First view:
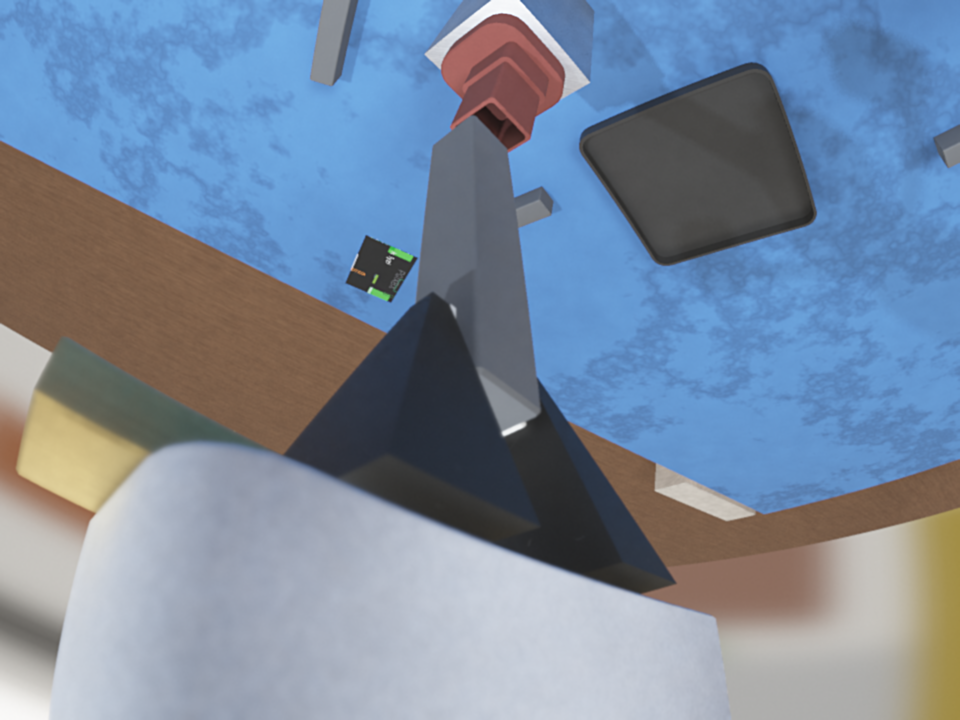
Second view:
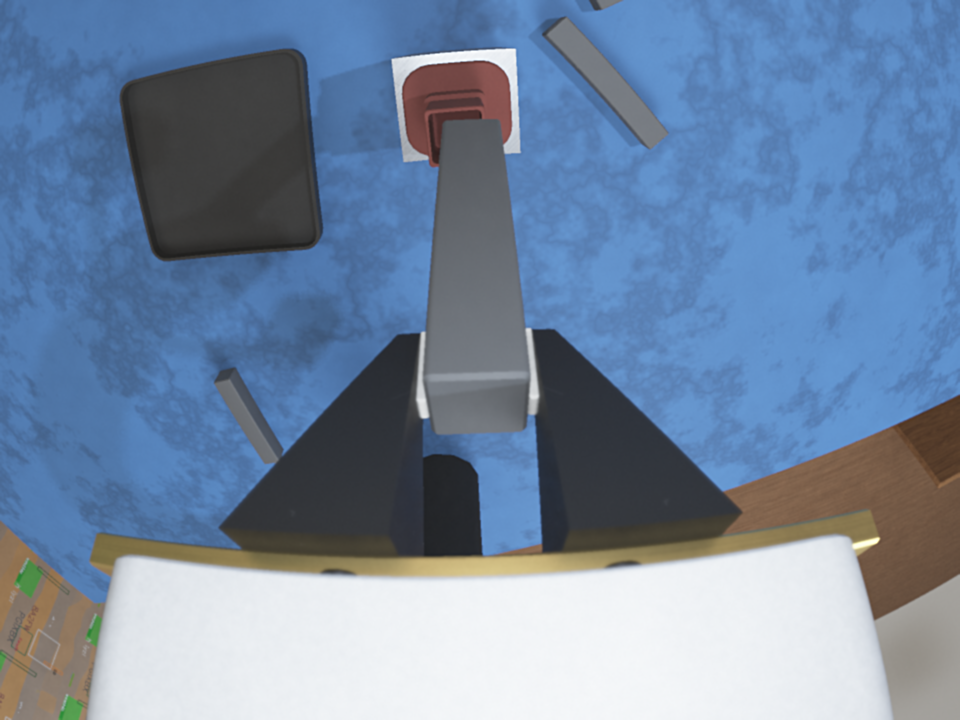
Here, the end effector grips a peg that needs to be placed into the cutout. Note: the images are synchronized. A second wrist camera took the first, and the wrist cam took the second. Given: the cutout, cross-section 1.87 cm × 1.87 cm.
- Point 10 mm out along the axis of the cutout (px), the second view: (456, 142)
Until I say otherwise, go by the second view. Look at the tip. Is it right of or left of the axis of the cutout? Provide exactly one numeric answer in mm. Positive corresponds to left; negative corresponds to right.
-5
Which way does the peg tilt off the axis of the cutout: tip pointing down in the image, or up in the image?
Up
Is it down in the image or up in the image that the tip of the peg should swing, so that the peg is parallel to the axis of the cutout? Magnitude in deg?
15° down
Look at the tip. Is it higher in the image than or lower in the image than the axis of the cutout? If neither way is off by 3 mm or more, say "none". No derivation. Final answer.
none
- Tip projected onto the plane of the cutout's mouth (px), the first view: (479, 123)
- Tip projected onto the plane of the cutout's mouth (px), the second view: (471, 135)
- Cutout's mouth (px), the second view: (456, 136)
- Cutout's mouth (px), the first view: (489, 132)
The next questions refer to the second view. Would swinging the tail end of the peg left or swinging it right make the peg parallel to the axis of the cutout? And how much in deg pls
1° right
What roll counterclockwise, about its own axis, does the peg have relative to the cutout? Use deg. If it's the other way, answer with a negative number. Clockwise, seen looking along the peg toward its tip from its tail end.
-2
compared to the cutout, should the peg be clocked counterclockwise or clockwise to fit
counterclockwise
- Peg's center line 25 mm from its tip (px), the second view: (473, 181)
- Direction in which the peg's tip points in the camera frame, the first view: [-0.02, -0.77, 0.64]
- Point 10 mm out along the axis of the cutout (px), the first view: (484, 148)
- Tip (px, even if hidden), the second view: (472, 143)
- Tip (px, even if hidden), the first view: (470, 148)
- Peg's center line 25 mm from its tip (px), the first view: (470, 186)
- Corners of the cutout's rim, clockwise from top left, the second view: (427, 113), (481, 109), (484, 160), (432, 164)
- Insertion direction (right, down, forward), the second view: [-0.04, -0.58, 0.81]
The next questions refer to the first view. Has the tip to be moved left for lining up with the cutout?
No
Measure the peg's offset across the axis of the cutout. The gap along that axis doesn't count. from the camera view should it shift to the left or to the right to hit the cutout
to the right
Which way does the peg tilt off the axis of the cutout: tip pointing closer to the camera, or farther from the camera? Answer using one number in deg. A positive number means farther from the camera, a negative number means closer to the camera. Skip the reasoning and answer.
12
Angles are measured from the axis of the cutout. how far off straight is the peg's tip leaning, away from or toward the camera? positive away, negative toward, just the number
+12°
